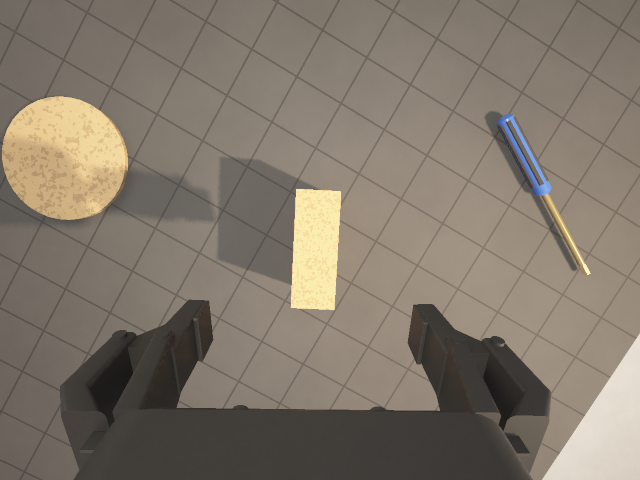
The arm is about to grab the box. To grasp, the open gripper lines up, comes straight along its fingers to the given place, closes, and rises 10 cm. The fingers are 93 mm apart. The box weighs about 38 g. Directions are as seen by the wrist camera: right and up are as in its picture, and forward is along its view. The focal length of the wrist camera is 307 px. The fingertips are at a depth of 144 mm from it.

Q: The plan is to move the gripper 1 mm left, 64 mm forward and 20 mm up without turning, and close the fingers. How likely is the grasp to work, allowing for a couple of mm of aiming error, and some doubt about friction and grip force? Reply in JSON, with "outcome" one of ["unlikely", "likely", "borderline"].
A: {"outcome": "borderline"}

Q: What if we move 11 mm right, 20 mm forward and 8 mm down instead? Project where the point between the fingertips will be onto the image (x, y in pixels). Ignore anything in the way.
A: (333, 326)

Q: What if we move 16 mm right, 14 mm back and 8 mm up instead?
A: (347, 312)

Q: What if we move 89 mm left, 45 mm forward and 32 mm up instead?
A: (169, 250)

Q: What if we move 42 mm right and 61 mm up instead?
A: (400, 192)

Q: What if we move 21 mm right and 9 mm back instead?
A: (358, 327)

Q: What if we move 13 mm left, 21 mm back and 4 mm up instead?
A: (277, 326)

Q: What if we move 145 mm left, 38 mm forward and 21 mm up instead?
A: (68, 269)

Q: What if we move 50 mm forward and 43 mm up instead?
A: (313, 233)
